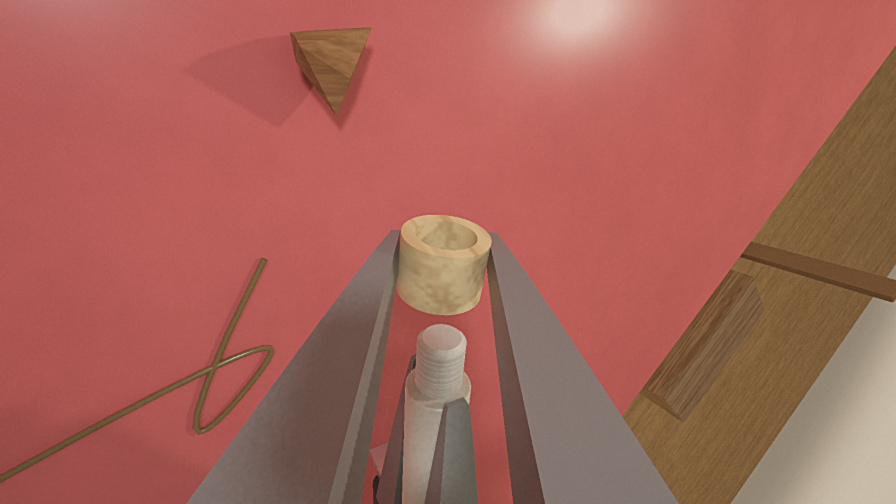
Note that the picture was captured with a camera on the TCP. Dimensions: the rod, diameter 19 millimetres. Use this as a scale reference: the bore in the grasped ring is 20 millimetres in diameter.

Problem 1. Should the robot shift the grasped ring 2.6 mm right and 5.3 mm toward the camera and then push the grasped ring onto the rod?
Not yet. That move goes the wrong way. Swing the grasped ring's tail end 4° left, pivoting on its leading end. Move the grasped ring 2.6 mm right and 5.3 mm away from the camera. Then slide it straight on.
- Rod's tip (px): x=442, y=336
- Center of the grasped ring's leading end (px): x=438, y=289
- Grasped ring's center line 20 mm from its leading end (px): x=446, y=237
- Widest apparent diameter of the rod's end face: 39 px
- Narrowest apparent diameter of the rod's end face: 26 px
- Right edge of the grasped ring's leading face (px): x=480, y=294
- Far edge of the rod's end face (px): x=442, y=324
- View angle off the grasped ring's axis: 56°
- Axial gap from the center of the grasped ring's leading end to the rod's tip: 25.3 mm
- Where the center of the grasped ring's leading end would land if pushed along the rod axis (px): x=434, y=345
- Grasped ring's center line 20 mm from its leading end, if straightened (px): x=442, y=237
